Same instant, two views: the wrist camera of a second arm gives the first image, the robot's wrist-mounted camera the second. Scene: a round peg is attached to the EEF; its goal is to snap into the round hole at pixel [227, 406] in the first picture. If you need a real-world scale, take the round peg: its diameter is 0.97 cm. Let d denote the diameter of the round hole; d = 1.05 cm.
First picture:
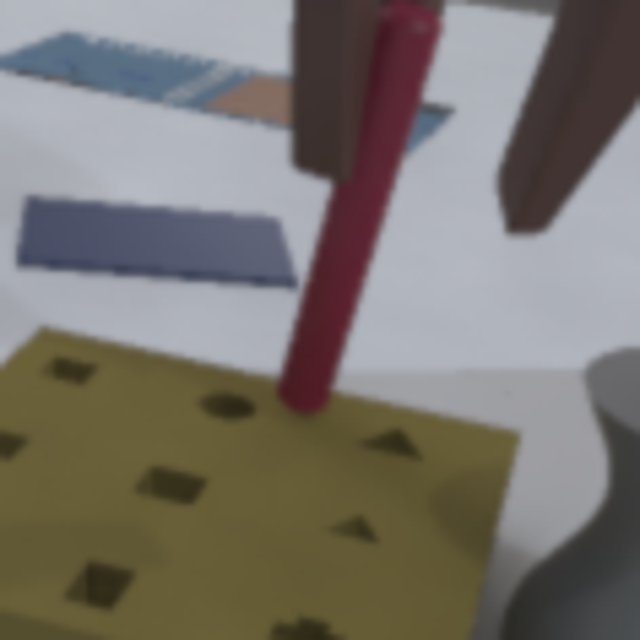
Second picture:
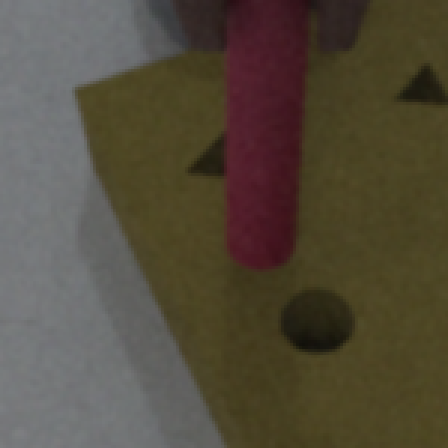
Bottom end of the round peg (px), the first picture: (300, 402)
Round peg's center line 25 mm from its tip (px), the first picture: (336, 277)
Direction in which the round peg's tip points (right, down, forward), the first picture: [-0.19, 0.73, 0.66]
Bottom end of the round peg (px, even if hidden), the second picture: (260, 249)
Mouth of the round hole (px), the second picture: (317, 321)
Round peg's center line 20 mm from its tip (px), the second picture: (263, 145)
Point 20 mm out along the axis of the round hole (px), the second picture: (319, 243)
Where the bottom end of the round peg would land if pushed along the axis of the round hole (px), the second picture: (261, 258)
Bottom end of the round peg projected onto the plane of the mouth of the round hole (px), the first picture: (298, 414)
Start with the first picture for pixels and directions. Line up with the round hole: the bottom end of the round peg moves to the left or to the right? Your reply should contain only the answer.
Left
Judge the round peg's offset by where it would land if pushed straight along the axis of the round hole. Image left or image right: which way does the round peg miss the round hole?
Image right
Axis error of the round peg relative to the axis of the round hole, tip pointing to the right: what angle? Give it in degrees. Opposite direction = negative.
-6.0
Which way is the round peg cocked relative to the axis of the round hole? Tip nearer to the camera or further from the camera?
Further
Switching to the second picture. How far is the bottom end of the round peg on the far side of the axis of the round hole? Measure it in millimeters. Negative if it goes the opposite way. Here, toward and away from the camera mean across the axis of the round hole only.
+10.2
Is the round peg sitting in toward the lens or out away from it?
out
